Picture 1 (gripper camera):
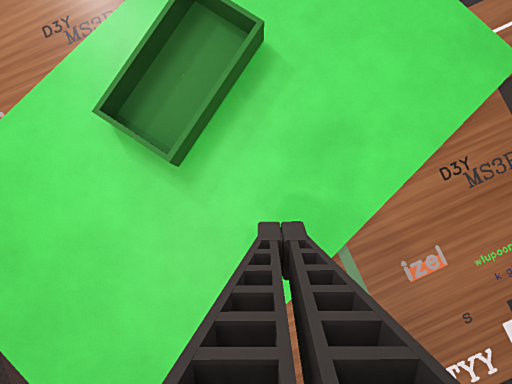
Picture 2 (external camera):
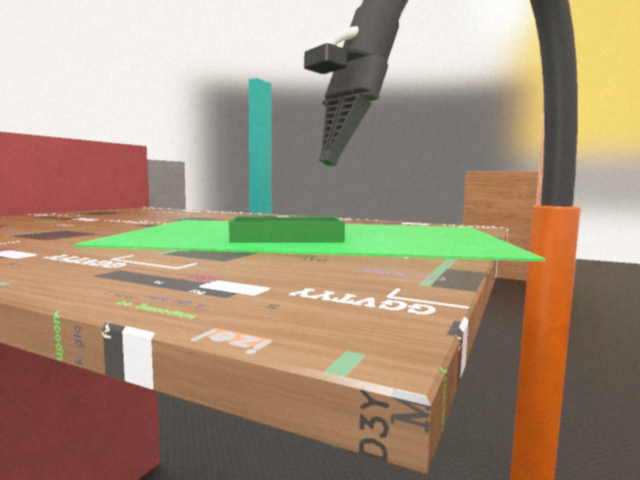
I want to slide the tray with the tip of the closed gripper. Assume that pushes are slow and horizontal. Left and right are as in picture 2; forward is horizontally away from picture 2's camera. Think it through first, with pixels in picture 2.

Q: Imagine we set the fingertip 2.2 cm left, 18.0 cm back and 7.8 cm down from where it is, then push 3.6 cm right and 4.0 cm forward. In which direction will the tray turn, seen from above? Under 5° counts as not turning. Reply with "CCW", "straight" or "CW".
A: Center of mass: (286, 232)
Path: (306, 233) to (340, 229)
Looking along the push, its line passes 5.5 cm right of the center of mass.
Pushing on the right turns it counterclockwise.
Answer: CCW
